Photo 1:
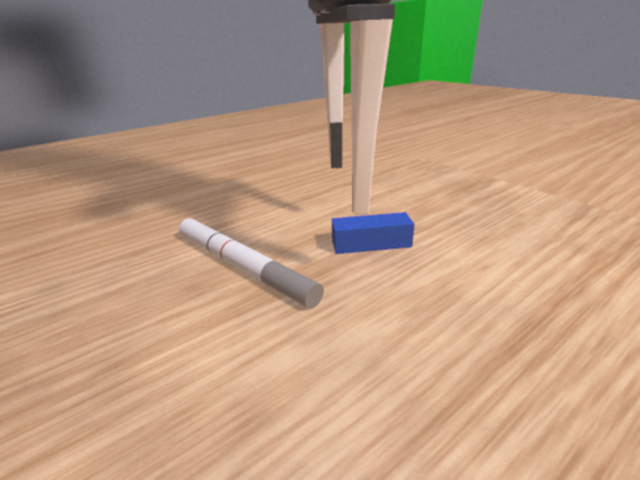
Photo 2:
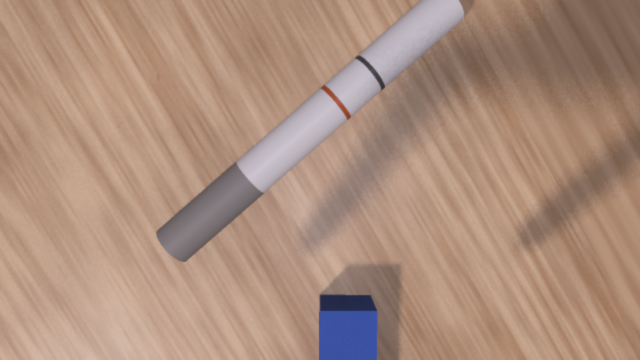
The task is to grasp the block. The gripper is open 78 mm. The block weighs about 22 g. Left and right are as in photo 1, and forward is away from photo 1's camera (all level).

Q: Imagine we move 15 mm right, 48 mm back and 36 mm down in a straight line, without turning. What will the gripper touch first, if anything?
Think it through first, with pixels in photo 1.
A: Path of the gripper's tip: (346, 186) to (375, 267)
Height above the table: 49 mm to 14 mm
After 51 mm, a finger hits the block at (362, 224).
Answer: The block
